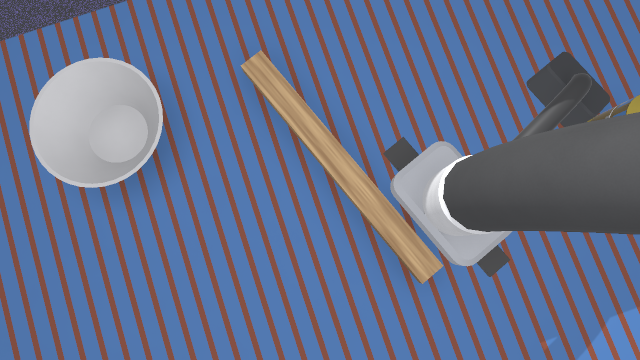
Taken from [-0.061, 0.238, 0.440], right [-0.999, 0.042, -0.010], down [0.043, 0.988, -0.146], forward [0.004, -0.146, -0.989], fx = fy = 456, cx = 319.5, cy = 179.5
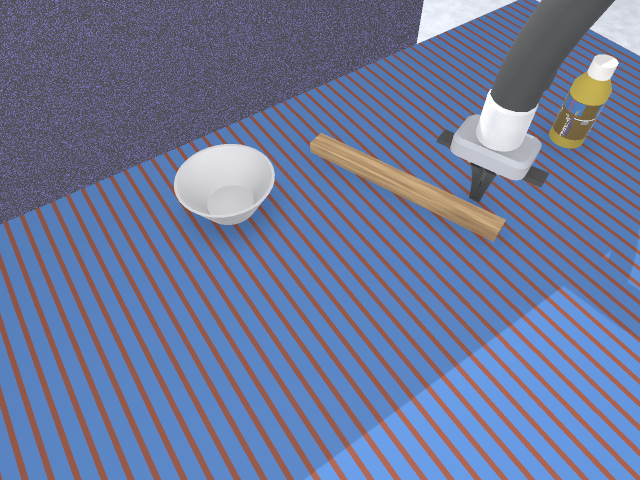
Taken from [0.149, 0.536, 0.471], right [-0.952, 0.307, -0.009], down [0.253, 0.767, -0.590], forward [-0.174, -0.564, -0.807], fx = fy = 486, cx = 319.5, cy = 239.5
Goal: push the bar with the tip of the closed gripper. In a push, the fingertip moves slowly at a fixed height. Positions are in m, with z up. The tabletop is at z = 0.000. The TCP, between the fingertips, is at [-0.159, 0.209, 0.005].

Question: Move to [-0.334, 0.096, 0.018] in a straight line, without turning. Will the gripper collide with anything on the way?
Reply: Yes
